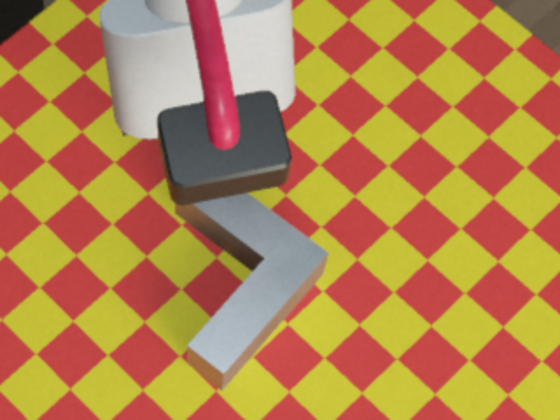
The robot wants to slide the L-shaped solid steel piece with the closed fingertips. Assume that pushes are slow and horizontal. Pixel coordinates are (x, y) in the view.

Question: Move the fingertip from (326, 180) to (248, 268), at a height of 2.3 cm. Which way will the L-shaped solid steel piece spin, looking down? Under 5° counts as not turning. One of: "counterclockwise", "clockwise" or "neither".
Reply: neither
